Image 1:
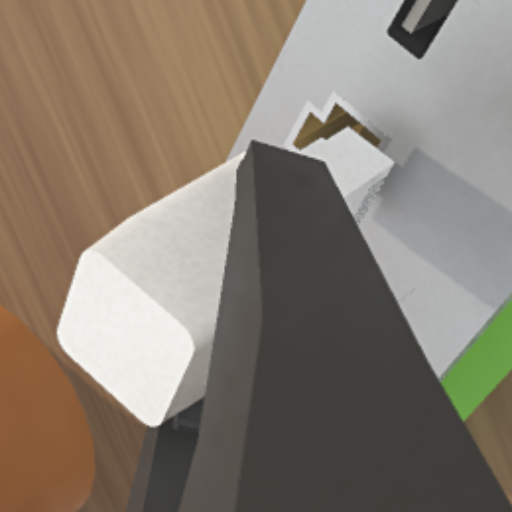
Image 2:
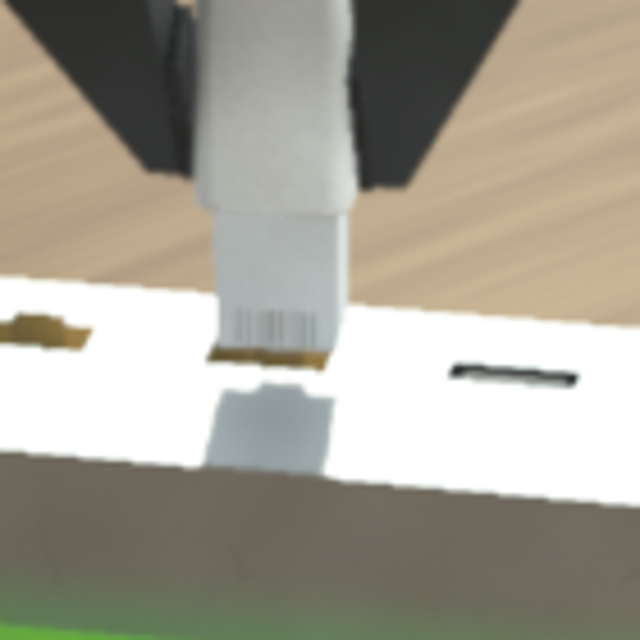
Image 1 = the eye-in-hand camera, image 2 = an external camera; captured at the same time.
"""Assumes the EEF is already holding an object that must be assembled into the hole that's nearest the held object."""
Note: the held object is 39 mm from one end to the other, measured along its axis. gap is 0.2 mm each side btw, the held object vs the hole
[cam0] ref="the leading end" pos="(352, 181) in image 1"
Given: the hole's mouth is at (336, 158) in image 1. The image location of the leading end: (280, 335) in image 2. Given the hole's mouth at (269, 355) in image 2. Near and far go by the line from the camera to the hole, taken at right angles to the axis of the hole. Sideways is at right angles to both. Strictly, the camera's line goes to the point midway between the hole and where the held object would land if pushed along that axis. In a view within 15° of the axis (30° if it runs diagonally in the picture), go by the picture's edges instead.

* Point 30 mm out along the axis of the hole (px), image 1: (173, 260)
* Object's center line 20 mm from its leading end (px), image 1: (247, 253)
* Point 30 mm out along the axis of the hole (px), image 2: (272, 59)
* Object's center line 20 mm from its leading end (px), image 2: (279, 138)
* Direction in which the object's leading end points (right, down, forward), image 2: [0.04, 0.91, 0.40]
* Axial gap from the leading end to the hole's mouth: 4 mm
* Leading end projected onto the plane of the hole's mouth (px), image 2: (280, 374)
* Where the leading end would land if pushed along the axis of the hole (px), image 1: (369, 169)
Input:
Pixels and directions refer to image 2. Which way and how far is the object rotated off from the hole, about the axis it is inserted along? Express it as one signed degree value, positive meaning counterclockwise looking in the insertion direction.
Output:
+3°
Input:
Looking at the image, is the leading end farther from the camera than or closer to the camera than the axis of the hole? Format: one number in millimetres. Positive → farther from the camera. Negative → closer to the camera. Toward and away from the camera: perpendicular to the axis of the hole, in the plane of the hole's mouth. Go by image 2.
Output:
-4
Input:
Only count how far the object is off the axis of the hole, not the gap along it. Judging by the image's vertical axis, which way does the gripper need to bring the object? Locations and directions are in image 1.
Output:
Up
